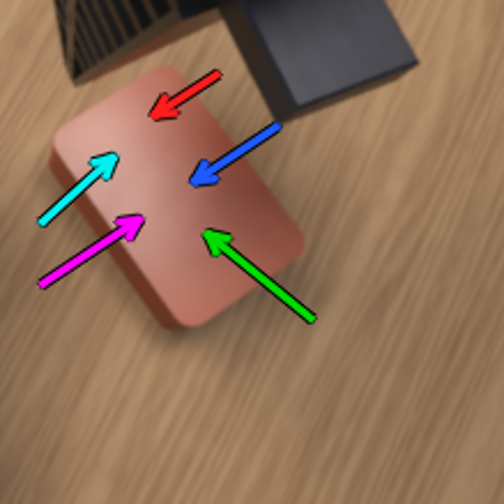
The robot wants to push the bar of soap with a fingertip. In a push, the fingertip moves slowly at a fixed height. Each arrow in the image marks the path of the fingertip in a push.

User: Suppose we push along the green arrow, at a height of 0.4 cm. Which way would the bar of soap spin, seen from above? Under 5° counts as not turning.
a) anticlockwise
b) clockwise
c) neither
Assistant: c
